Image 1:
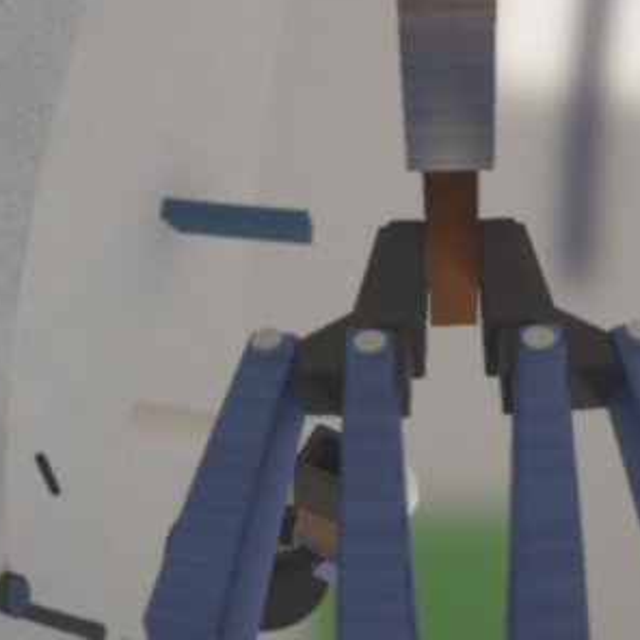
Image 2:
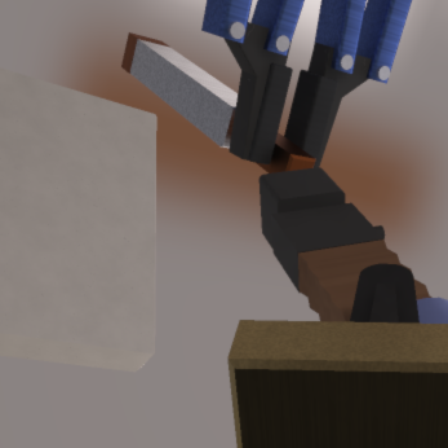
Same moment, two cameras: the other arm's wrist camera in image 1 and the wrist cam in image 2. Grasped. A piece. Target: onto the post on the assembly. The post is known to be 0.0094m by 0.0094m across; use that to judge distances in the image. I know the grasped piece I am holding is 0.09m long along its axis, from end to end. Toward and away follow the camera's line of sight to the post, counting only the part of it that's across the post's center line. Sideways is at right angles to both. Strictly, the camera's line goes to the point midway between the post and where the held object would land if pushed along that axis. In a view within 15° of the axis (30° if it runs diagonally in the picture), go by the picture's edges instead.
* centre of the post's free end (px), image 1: (453, 312)
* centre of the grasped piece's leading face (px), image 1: (331, 455)
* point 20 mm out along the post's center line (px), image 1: (455, 371)
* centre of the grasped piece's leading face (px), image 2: (292, 201)
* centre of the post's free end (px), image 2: (300, 172)
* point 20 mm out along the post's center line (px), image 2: (333, 196)
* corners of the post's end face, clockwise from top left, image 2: (293, 158), (314, 162), (307, 185), (286, 182)
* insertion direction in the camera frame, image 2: [-0.55, -0.48, 0.68]
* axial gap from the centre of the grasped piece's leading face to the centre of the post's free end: 49 mm
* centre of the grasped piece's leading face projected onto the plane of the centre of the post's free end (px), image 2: (209, 134)
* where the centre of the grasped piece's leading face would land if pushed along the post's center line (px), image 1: (294, 332)
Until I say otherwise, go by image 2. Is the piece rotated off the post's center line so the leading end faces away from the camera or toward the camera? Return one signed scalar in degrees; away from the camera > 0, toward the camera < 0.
9
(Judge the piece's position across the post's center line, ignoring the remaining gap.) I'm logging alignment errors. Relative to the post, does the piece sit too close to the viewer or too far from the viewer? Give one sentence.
It sits too close to the viewer.
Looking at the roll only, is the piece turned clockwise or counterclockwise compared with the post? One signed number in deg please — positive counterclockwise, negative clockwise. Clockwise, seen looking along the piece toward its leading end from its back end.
20
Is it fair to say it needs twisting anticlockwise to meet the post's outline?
No
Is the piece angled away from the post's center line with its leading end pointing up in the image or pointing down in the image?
up
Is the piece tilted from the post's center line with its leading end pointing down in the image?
no
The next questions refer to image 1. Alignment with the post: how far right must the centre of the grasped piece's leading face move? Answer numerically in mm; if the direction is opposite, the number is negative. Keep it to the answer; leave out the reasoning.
33
